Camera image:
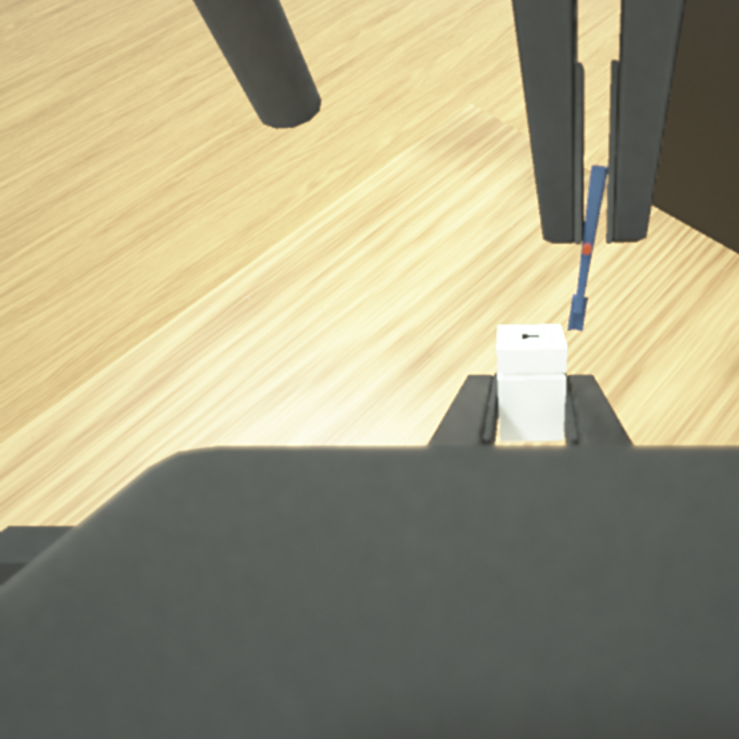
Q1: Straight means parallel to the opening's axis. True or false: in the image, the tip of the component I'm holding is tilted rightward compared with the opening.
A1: False

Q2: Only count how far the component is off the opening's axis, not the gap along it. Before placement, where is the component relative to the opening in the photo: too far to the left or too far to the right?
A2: It's too far to the right.

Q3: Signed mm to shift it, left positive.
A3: 10.0 mm

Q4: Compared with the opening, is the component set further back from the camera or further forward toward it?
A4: Further back

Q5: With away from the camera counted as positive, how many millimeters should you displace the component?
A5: -4.3 mm
